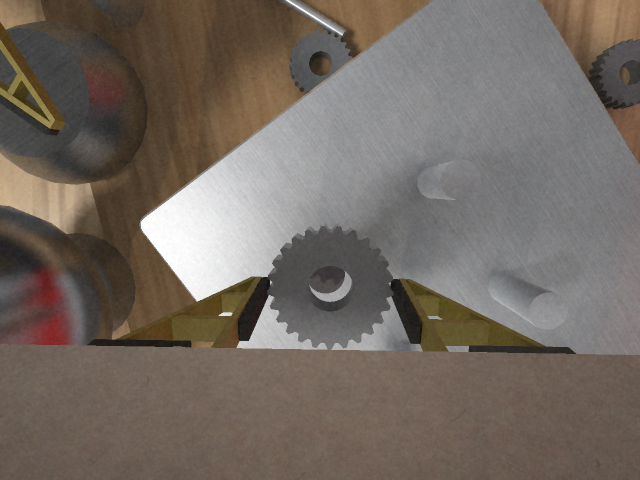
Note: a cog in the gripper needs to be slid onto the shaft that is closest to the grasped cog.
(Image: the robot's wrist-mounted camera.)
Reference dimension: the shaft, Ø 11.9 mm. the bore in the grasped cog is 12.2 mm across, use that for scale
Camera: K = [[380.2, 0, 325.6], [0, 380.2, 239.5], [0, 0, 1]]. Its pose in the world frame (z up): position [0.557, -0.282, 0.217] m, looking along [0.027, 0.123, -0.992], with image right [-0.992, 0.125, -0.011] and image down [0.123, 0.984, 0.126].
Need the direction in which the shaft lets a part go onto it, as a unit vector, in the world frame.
[0.00, 0.00, -1.00]
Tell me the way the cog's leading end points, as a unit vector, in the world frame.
[0.00, 0.00, -1.00]
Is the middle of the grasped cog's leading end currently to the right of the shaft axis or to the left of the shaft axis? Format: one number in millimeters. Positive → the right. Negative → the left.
1.4
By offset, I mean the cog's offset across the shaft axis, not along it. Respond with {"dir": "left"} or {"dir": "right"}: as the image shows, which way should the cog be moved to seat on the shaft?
{"dir": "left"}
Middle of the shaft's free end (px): [325, 274]
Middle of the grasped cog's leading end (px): [330, 280]
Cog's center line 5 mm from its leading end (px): [330, 285]
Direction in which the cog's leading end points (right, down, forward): [0.01, -0.13, 0.99]
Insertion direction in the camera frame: [0.01, -0.13, 0.99]
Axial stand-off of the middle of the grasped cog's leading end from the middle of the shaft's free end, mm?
Hard to tell when looking along the axis: roughly 5 to 18 mm. A look from the side would settle it.
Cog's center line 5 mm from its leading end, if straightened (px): [330, 285]
